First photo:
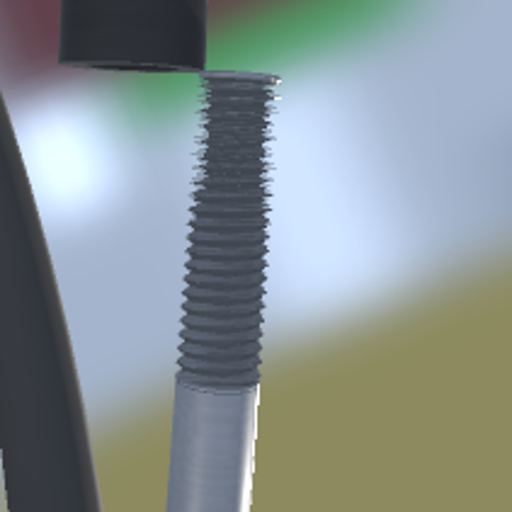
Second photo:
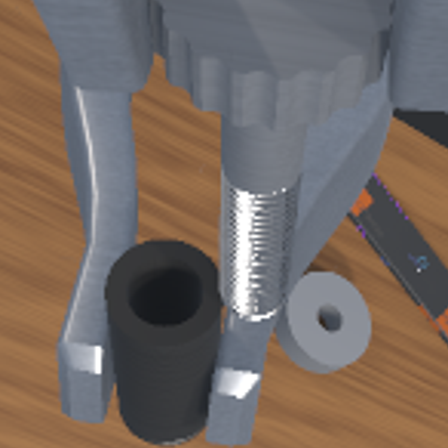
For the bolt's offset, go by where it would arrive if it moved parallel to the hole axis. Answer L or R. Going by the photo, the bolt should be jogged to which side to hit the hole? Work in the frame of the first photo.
L

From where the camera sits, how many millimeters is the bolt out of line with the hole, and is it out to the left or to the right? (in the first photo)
10.0 mm, to the right

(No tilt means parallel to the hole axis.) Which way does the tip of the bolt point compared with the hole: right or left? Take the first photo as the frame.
Right

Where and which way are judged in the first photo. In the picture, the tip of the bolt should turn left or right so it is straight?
left

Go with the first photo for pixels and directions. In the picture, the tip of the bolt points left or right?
right

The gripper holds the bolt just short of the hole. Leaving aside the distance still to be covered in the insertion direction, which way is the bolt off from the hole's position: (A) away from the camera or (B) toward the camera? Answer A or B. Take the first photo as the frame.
B

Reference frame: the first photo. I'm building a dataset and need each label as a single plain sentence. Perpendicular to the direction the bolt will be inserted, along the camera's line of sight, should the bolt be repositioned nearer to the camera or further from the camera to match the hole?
It should be repositioned further from the camera.

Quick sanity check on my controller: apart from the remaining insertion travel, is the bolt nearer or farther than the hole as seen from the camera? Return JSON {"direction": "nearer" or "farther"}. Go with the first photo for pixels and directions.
{"direction": "nearer"}
